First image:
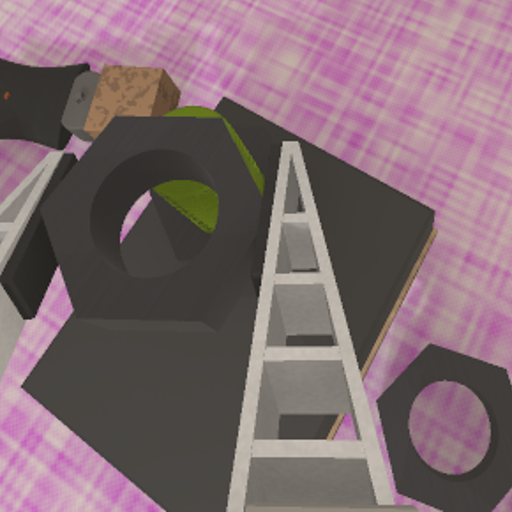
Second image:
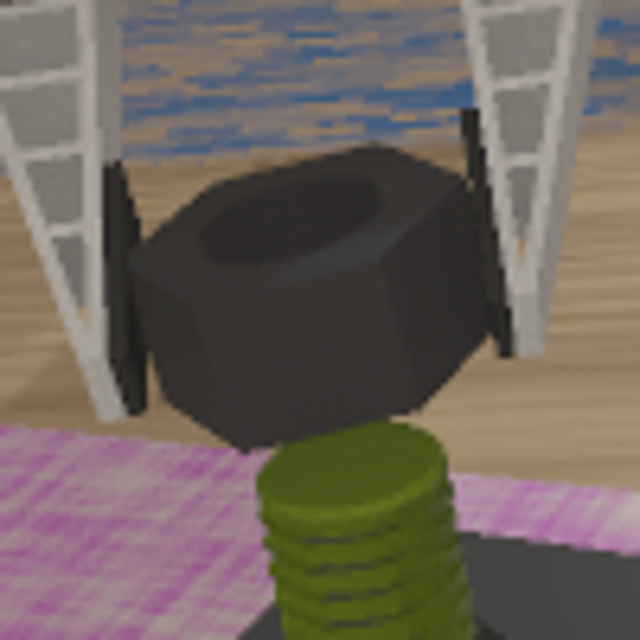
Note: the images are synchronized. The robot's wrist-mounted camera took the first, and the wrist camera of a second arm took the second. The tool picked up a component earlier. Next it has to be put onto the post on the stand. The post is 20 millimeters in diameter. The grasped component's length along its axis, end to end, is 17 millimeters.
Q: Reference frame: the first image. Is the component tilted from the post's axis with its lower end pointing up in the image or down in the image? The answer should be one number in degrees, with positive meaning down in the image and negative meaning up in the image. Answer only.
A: 0
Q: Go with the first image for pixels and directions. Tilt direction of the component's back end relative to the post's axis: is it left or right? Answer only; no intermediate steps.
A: right
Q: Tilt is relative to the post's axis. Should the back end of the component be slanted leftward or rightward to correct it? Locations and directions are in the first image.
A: It should be slanted leftward.
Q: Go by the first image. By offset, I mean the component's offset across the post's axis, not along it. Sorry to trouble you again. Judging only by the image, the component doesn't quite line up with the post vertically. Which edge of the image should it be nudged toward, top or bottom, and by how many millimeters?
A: Top, 17 mm
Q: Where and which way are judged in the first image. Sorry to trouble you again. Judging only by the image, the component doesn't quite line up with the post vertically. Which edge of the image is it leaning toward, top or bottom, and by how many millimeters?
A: Bottom, 17 mm
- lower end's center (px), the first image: (176, 234)
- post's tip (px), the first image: (186, 149)
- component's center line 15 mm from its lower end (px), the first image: (157, 213)
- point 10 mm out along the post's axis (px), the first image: (170, 131)
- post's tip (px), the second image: (349, 463)
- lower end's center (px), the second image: (335, 363)
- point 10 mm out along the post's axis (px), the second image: (332, 373)
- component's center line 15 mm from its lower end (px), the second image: (295, 236)
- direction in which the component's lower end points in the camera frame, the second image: [0.23, 0.87, 0.43]
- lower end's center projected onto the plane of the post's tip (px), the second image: (339, 388)
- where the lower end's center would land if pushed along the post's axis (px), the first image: (181, 238)
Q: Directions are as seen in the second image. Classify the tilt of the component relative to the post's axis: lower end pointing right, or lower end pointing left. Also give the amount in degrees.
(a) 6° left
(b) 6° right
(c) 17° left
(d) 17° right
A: b
